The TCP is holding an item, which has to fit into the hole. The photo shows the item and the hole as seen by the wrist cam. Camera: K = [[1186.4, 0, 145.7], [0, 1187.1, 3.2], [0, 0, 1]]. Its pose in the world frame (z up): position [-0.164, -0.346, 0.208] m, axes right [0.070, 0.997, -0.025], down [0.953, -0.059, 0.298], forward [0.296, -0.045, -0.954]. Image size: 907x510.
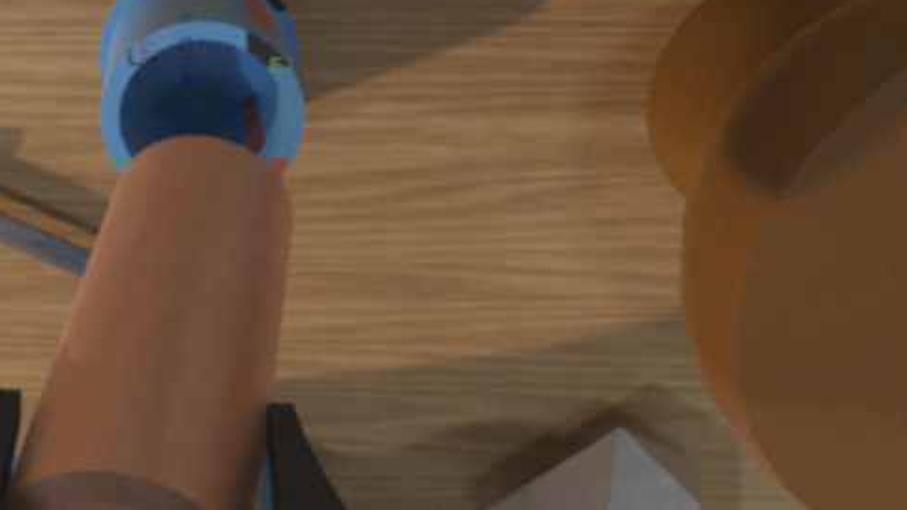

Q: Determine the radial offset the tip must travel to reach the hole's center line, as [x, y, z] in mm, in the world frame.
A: [-3.8, 0.3, 0.0]
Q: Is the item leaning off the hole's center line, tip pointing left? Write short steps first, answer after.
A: Tip at [204, 205]
50 mm back along its center line: [143, 462]
If it were straight, that would be at [214, 415]
The difference has a component of 74.6 px left
At about 8.99 px/mm, that's 74.6 / 8.99 = 8.3 mm
Its back end leans asin(8.3 / 50) = 10° that way, so its tip points right
Final answer: no
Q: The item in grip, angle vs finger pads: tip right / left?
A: right
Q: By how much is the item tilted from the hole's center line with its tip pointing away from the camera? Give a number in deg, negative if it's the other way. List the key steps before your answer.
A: Tip at [204, 205]
50 mm back along its center line: [143, 462]
If it were straight, that would be at [214, 415]
The difference has a component of 51.2 px farther from the camera
At about 7.61 px/mm, that's 51.2 / 7.61 = 6.7 mm
Its back end leans asin(6.7 / 50) = 8° that way, so its tip points closer to the camera
Final answer: -8
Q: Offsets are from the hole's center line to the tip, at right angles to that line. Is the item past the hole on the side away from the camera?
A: Yes
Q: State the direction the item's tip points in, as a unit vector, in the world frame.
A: [-0.13, 0.17, -0.98]
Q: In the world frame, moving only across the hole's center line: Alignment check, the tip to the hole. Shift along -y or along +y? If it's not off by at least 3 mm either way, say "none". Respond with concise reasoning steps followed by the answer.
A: Move right ≈ 0.3 mm, along [0.01, 1.00, 0.00]
Move farther from the camera ≈ -3.8 mm, along [1.00, -0.01, 0.00]
y: 0.3 × 1.0 + -3.8 × -0.01 = 0.3 mm
Final answer: none
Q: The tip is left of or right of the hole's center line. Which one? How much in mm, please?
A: left, 0.3 mm
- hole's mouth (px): [202, 118]
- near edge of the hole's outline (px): [198, 39]
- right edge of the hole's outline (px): [285, 114]
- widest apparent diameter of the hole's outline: 167 px
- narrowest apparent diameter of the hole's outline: 153 px
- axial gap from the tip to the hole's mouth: 24.3 mm
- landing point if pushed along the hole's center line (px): [201, 139]
